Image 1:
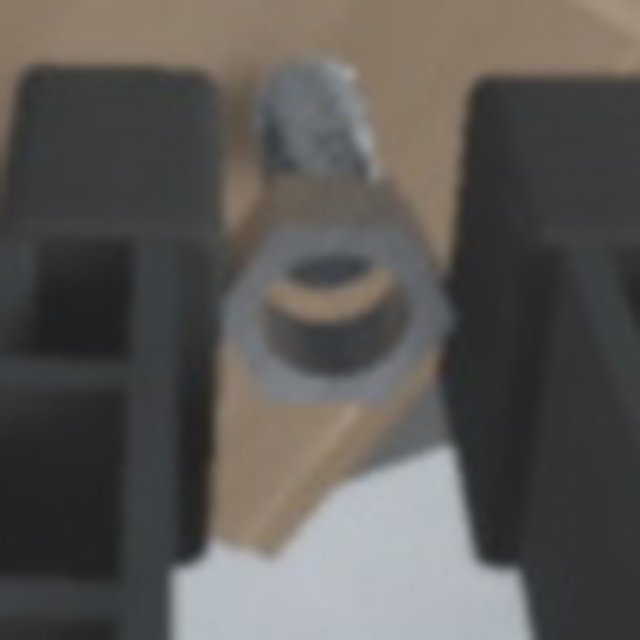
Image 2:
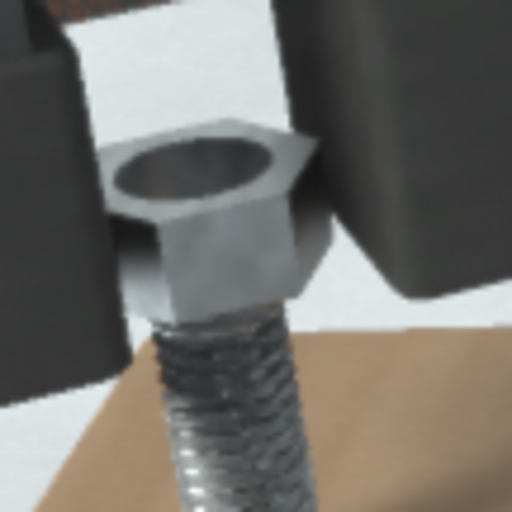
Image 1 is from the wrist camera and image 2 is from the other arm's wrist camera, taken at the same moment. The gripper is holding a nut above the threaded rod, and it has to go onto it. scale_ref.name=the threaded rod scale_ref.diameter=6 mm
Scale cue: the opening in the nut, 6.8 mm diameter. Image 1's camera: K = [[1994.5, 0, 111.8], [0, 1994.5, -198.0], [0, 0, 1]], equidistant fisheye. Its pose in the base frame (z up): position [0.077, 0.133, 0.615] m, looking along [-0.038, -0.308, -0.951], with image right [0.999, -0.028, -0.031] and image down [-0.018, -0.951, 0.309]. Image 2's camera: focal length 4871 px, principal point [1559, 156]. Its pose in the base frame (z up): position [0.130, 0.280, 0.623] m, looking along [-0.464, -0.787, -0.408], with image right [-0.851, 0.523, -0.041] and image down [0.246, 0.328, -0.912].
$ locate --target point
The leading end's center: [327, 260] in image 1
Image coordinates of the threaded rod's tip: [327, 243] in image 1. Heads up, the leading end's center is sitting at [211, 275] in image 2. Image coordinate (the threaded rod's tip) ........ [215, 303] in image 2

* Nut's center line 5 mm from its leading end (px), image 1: [334, 316]
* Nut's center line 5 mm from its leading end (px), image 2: [193, 170]
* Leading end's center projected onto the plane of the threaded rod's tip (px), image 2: [215, 301]
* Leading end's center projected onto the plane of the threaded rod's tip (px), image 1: [326, 246]
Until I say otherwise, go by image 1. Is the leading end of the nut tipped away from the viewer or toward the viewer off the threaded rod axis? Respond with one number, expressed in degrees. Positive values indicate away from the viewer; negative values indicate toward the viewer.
0
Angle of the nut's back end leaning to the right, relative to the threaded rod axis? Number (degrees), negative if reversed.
0
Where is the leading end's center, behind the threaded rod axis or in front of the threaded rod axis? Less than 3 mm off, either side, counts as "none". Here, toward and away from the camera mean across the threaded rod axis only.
none
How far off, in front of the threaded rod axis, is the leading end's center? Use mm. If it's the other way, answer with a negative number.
0
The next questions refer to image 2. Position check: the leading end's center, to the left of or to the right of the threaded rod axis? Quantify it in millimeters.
0 mm
